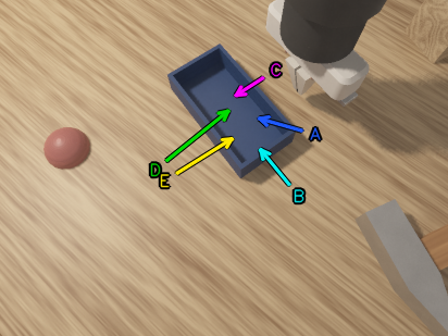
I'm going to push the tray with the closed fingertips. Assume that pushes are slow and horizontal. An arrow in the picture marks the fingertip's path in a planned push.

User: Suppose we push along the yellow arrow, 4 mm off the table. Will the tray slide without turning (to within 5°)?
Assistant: No
